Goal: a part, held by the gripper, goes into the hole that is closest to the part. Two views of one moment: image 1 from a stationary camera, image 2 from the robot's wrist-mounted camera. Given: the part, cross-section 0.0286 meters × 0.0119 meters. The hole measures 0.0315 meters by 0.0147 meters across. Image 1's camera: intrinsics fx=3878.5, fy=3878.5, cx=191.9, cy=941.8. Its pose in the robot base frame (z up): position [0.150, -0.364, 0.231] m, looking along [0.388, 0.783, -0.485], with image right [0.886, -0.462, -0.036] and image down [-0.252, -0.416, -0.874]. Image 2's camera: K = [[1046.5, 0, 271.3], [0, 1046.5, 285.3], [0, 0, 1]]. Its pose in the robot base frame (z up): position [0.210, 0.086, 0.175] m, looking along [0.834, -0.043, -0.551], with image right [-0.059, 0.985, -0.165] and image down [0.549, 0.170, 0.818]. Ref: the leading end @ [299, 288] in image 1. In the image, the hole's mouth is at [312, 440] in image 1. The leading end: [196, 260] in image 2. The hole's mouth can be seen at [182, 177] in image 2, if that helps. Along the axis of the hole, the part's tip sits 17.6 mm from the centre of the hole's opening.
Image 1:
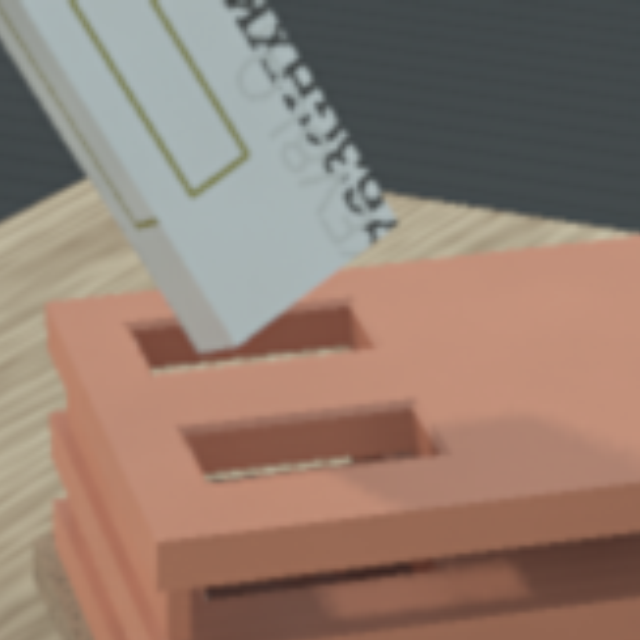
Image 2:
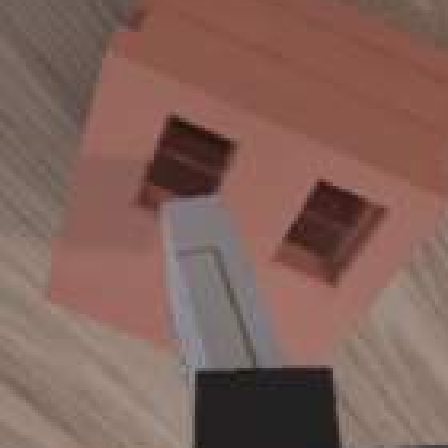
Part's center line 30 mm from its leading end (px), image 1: [177, 91]
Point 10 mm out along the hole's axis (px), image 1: [312, 371]
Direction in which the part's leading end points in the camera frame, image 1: [0.53, 0.80, 0.29]
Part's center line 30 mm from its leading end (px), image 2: [224, 351]
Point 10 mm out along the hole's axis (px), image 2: [166, 213]
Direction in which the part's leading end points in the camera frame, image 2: [-0.22, -0.55, 0.81]
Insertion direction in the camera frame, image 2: [0.26, -0.78, 0.57]
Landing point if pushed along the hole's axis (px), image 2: [222, 195]
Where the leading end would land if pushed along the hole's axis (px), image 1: [298, 409]
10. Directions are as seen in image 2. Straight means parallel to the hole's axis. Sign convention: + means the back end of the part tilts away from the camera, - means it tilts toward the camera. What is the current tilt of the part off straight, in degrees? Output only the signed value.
-29
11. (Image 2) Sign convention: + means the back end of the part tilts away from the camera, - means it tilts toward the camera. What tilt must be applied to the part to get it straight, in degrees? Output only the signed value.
+29
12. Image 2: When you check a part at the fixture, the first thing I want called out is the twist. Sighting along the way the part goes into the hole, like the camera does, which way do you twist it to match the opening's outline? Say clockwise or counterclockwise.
clockwise
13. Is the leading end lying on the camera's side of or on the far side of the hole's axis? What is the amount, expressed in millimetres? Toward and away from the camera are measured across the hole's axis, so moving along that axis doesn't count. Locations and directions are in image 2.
Far side, 1 mm
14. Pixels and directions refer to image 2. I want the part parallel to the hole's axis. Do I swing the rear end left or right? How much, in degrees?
Left, 20°
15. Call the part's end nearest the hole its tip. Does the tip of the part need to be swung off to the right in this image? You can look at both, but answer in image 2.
Yes.
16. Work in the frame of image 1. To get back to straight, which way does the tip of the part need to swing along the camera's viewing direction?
Away from the camera
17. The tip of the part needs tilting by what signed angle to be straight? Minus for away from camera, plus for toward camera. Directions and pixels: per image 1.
-14°
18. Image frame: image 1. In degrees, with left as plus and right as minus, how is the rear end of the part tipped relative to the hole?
+32°
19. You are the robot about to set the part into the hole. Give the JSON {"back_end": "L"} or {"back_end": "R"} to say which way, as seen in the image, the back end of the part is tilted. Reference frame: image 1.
{"back_end": "L"}
